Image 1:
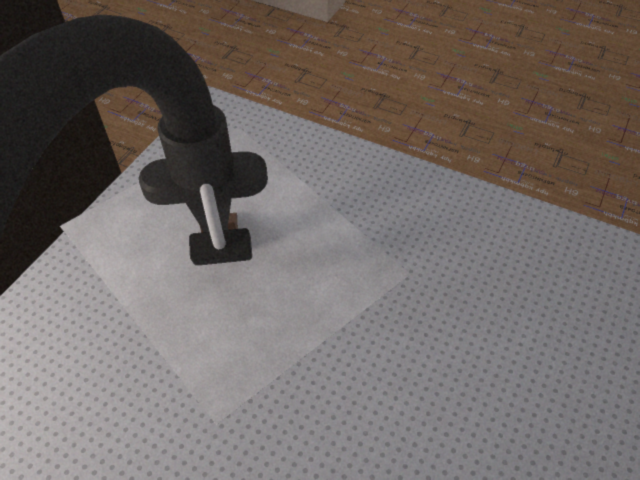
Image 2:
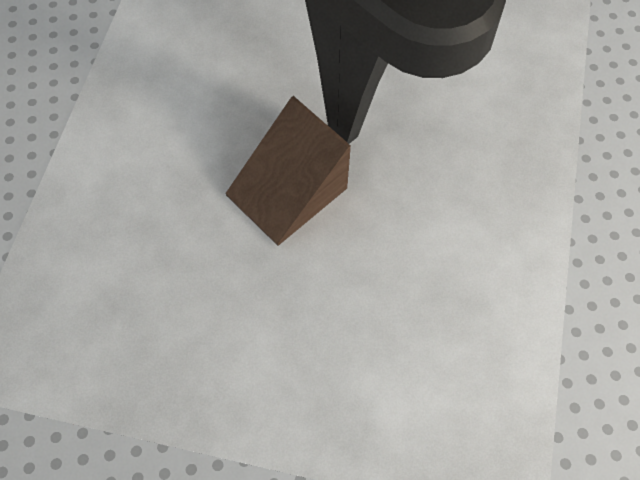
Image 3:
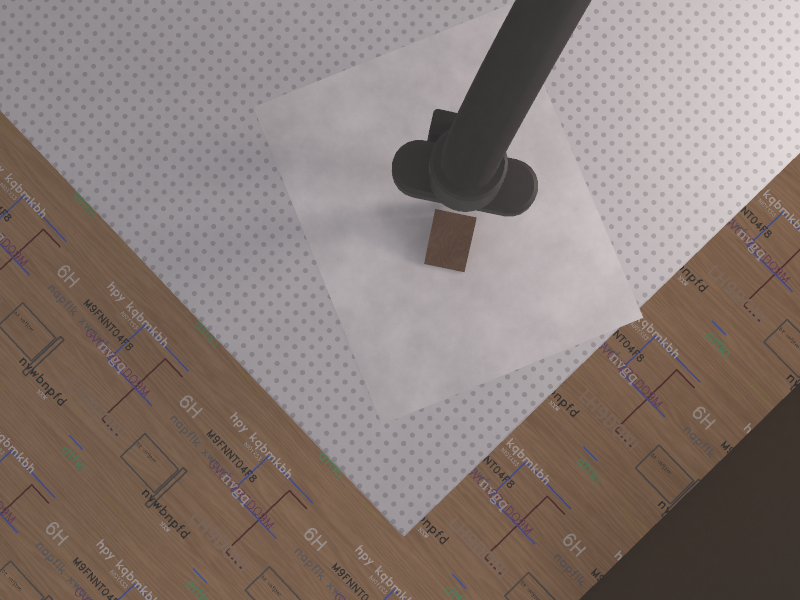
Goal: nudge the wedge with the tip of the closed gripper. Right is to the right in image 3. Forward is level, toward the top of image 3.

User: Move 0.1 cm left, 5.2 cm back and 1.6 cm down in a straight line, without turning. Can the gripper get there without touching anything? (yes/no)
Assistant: no
